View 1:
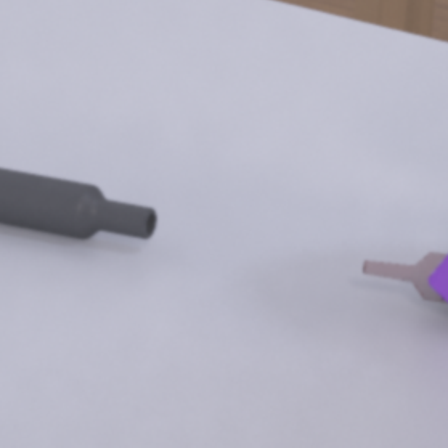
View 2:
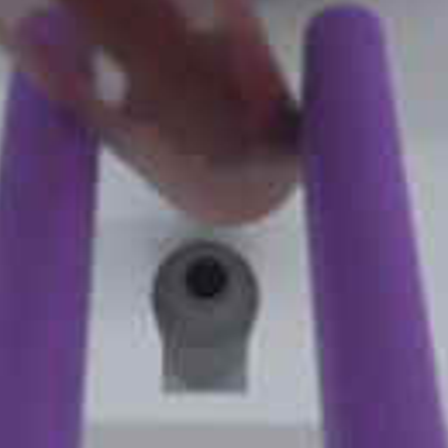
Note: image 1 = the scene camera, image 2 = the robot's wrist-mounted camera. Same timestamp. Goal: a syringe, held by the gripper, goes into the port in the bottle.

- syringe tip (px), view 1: [364, 267]
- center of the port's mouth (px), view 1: [150, 223]
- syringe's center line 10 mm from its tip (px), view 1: [411, 273]
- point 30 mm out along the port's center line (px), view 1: [275, 247]
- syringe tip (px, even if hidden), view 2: [258, 187]
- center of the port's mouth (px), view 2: [205, 277]
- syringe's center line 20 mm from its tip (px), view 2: [209, 121]
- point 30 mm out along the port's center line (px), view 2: [206, 231]
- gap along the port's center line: 51.8 mm
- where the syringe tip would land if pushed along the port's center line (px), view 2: [240, 282]
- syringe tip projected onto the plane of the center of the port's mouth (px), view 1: [143, 225]
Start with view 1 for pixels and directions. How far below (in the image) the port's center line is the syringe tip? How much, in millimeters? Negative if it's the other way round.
+0.6
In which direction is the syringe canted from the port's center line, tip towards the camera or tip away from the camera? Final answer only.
towards
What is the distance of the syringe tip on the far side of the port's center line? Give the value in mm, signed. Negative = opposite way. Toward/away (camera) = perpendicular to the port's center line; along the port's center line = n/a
-3.6
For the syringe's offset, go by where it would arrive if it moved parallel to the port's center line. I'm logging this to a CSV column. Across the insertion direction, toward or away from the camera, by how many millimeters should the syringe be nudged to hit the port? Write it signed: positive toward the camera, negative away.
-3.6
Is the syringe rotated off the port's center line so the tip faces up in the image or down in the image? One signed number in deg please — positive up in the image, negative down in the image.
-3
